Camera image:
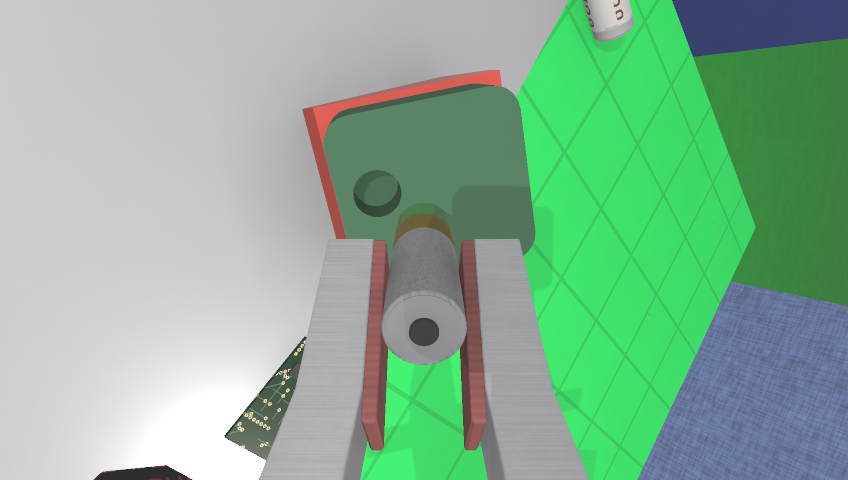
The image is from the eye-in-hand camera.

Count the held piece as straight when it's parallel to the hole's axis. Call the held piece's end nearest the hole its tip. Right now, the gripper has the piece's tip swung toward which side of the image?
Right

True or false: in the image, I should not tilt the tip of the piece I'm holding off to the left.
False

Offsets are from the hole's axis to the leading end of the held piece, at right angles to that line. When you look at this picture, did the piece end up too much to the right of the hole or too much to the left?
right

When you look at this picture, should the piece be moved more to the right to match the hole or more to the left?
left

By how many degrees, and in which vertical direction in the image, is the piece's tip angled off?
2° up

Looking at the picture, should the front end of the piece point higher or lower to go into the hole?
lower
